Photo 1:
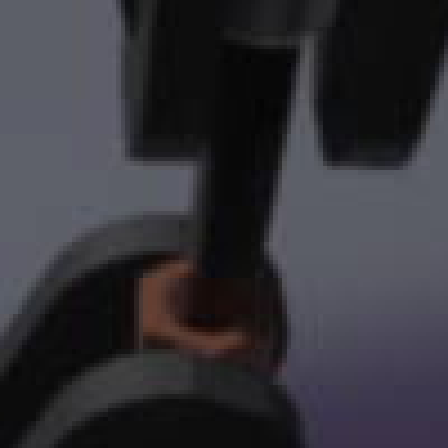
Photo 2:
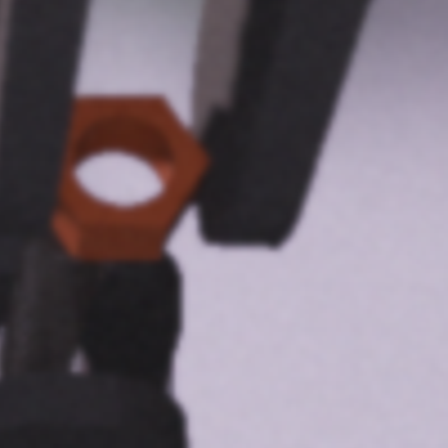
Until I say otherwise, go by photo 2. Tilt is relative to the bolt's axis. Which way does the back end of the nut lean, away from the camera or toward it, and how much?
Toward the camera, 4 degrees.
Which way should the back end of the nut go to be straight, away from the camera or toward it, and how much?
Away from the camera, 4 degrees.
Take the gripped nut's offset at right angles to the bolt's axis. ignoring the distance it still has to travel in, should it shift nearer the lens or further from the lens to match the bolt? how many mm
nearer the lens, 2 mm
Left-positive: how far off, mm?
-2 mm
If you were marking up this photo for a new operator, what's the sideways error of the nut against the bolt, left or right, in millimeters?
Right, 2 mm
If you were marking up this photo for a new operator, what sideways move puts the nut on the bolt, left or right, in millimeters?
Left, 2 mm
